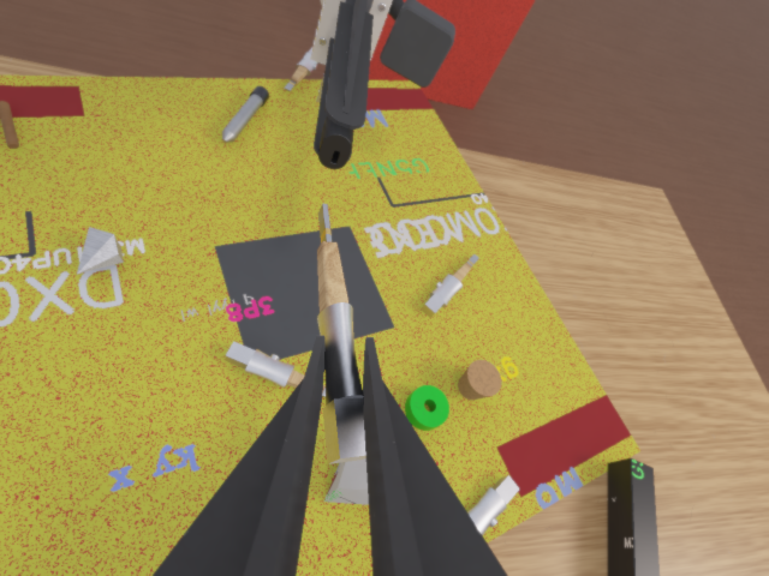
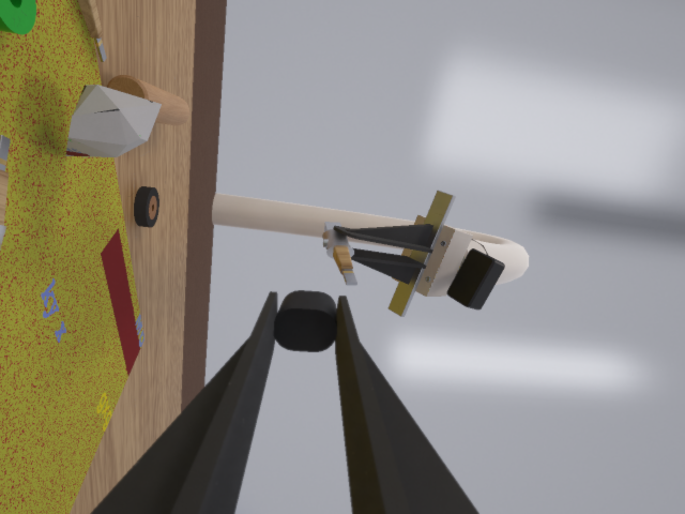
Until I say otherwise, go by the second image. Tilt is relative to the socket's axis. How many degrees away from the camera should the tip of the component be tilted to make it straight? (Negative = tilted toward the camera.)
-13°
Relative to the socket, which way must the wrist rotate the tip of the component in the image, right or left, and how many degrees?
Left, 7 degrees
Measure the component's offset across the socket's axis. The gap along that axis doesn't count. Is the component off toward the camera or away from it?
away
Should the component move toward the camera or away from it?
toward
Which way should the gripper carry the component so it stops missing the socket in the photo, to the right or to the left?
It should carry it to the left.
